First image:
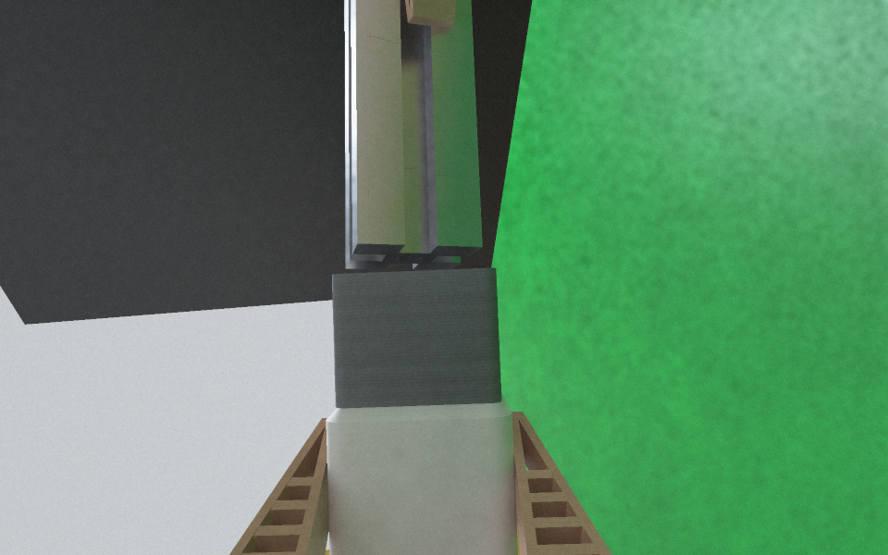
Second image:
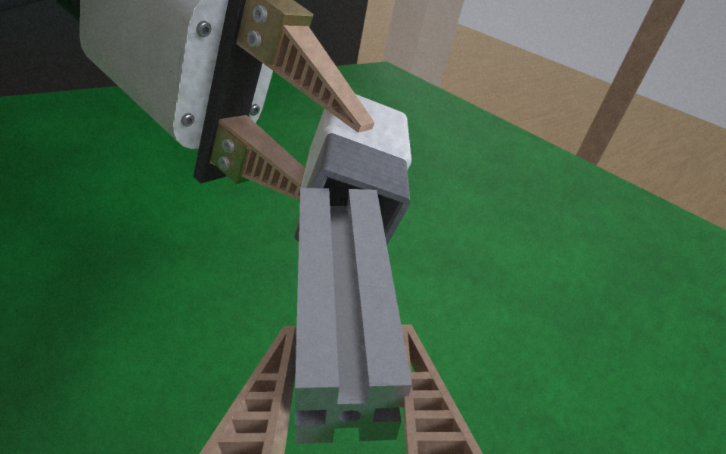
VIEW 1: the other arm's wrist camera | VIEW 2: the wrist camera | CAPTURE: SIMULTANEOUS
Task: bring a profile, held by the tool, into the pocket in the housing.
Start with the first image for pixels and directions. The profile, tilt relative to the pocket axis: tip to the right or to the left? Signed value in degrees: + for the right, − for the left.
-1
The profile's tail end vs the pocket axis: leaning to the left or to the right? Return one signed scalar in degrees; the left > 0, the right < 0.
-1
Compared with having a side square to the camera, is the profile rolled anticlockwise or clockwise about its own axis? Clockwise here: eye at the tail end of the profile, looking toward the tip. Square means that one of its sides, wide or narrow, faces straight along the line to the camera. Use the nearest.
anticlockwise
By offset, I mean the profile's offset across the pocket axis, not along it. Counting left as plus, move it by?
-1.5 mm
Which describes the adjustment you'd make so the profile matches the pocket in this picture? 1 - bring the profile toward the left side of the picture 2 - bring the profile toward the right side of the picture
2
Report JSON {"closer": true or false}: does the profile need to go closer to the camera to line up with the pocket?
{"closer": false}
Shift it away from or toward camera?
Away
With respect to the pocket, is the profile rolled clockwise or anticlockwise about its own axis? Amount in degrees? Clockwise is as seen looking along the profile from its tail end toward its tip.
anticlockwise, 16°
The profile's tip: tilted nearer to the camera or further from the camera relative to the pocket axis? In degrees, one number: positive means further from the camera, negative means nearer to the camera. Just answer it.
-7
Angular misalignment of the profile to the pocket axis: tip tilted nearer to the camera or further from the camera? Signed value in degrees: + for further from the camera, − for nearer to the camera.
-7
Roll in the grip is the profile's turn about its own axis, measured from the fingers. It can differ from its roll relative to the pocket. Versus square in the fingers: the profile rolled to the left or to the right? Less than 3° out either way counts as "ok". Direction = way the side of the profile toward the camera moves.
left
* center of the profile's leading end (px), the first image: [409, 258]
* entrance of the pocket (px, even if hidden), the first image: [418, 275]
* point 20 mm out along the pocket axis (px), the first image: [414, 165]
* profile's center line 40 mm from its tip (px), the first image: [404, 46]
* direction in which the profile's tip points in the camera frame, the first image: [0.03, 0.98, -0.17]
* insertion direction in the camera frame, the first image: [0.04, 1.00, -0.05]
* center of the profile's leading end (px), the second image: [336, 218]
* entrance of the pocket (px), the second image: [350, 220]
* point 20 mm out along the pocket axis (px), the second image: [346, 268]
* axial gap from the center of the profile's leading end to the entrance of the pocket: 2.7 mm
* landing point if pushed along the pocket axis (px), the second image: [337, 212]
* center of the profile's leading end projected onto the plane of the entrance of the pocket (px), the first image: [409, 274]
